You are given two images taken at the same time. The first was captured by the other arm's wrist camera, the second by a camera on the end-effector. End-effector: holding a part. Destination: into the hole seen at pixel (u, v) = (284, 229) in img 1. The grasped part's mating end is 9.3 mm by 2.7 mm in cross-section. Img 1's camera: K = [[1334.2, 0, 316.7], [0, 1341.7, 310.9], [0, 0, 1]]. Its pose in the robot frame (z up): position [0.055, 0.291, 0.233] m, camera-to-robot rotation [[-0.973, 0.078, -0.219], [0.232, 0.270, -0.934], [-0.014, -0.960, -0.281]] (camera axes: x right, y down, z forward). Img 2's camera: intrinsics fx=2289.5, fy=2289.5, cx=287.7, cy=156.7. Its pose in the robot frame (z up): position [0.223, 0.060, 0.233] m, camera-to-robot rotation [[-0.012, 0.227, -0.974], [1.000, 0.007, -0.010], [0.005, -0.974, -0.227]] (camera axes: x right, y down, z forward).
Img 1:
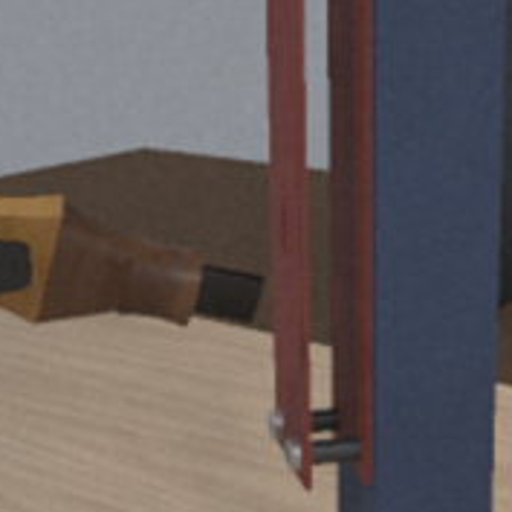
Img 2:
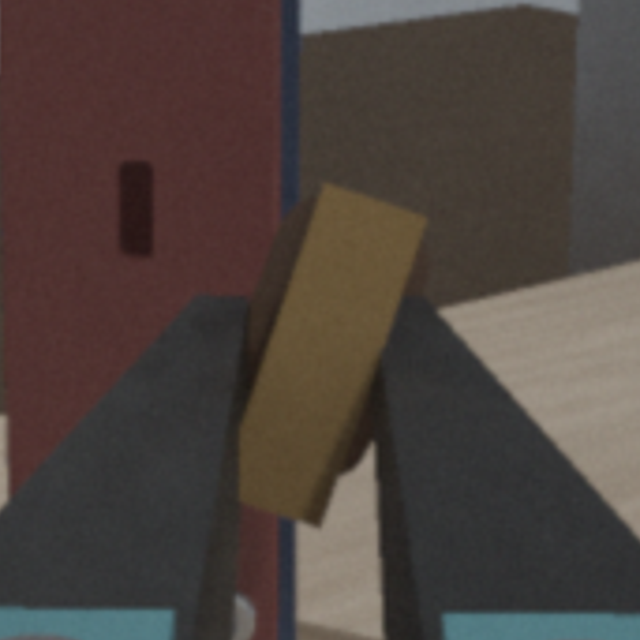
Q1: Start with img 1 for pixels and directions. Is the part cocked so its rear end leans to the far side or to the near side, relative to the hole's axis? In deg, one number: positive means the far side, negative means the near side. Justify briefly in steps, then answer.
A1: If it were straight, the part would be seen about 80° from end-on
It's seen about 77° from end-on
Its rear end leans 80 - 77 = 3° to the near side, so its tip points to the far side
=> -3

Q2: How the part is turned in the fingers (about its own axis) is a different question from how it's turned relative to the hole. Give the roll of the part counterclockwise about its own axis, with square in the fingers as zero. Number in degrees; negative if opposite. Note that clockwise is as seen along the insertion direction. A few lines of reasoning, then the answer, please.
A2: Across its tip, its midline runs from (250, 319) to (264, 279)
Square in the fingers, that would run from (251, 323) to (263, 276)
So it's rolled about 18° clockwise
=> -18

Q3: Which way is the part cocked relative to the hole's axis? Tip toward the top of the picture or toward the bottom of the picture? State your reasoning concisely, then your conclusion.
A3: Tip at (257, 299)
30 mm back along its center line: (93, 269)
If it were straight, that would be at (90, 312)
The difference has a component of 43.4 px toward the top of the picture
At about 5.73 px/mm, that's 43.4 / 5.73 = 7.6 mm
Its rear end leans asin(7.6 / 30) = 15° that way, so its tip points toward the bottom of the picture
=> Down

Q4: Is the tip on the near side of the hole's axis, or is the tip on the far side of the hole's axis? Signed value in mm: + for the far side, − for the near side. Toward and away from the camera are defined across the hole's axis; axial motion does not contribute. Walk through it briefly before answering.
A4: Img 1: tip at (257, 299), hole at (284, 229)
Img 2: tip at (324, 319), hole at (135, 210)
Let g be the gap along the axis, d the offset away from img 1's camera, and s the offset downward in img 1
s ≈ 12.7 mm
In img 1 it looks 5.6 mm out along the axis: 0.98 g + 0.2 d = 5.6
In img 2 it looks 20.4 mm across the axis (right is positive): -0.85 d + 0.52 s = 20.4
Solving: g = 9.0 mm, d = -16.2 mm
=> -16.2

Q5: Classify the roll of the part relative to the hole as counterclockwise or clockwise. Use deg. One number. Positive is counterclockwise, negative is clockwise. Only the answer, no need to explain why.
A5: -18

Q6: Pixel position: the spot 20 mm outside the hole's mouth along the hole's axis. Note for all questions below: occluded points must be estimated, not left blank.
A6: (181, 236)

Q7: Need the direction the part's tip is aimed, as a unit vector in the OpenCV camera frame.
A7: [0.94, 0.18, 0.28]

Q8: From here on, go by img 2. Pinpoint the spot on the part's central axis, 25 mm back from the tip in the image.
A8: (324, 330)

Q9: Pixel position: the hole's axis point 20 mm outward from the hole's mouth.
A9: (119, 265)

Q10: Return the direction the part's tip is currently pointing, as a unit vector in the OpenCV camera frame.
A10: [0.02, 0.03, 1.00]

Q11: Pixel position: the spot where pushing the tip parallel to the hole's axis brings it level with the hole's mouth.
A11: (324, 292)

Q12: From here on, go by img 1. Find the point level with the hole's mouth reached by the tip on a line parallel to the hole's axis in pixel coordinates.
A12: (306, 295)

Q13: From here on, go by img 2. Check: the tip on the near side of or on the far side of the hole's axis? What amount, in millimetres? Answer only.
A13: 5.8 mm to the far side

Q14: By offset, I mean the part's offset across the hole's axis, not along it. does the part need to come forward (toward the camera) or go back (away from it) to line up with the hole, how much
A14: forward, 5.8 mm

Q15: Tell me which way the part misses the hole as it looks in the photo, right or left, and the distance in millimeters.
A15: Right, 19.7 millimeters

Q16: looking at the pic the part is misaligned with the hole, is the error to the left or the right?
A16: to the right
